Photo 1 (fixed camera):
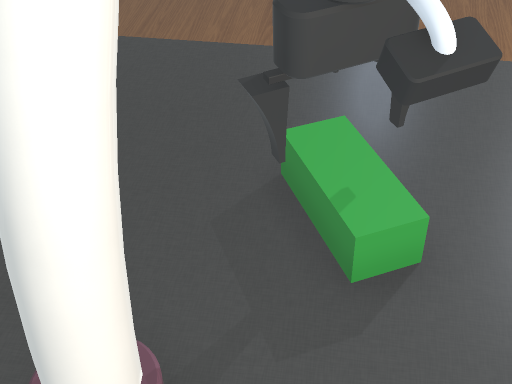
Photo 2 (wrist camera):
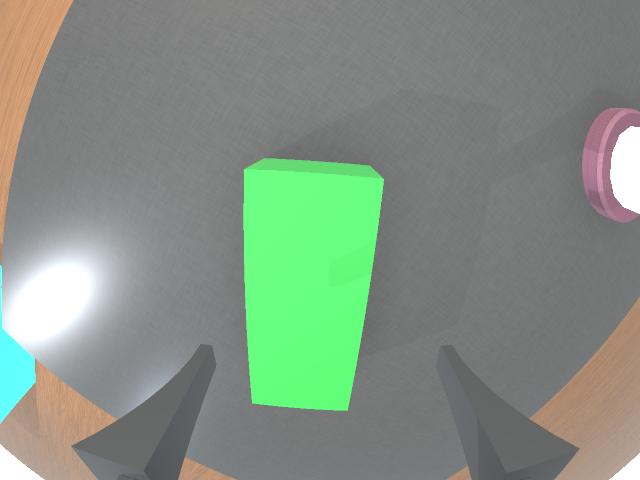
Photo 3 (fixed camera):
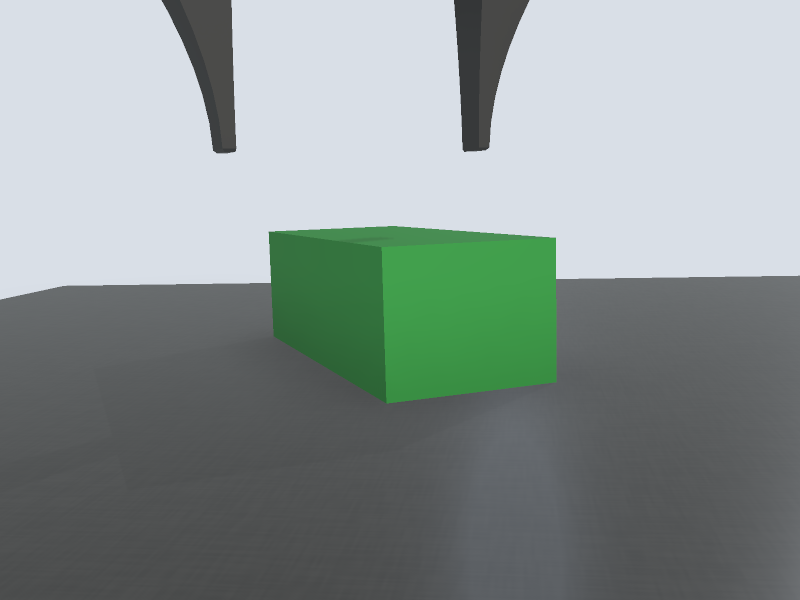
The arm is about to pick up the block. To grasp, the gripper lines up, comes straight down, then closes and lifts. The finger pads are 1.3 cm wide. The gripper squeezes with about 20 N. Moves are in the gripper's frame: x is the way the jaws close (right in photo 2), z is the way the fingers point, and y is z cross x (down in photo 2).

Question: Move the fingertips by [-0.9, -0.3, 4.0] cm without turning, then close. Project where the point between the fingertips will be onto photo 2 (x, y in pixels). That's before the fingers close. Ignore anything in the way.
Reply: [309, 306]

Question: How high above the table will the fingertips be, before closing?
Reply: 4.3 cm

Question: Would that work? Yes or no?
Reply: Yes

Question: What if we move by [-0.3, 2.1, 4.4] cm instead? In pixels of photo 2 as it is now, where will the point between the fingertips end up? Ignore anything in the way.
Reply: [320, 337]
